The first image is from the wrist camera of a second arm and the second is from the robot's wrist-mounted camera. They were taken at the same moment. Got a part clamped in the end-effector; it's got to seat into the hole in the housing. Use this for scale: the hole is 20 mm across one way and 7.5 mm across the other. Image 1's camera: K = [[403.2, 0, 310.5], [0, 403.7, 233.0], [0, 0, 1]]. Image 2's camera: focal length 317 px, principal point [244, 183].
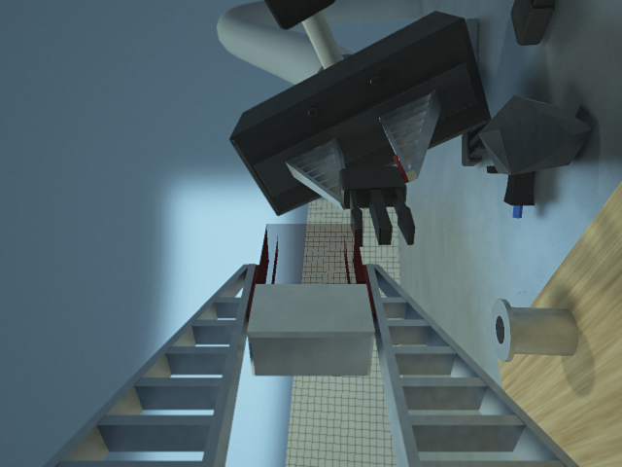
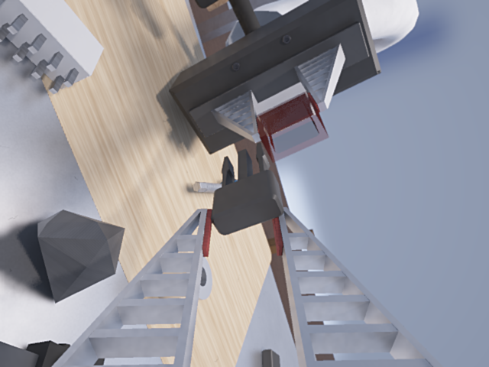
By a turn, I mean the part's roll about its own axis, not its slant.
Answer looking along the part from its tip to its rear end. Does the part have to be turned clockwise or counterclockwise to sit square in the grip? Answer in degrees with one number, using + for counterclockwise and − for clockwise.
24

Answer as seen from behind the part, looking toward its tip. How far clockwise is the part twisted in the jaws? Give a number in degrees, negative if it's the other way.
-24

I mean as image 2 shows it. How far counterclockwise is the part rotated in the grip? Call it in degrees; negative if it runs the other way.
24

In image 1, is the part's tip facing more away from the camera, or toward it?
Toward
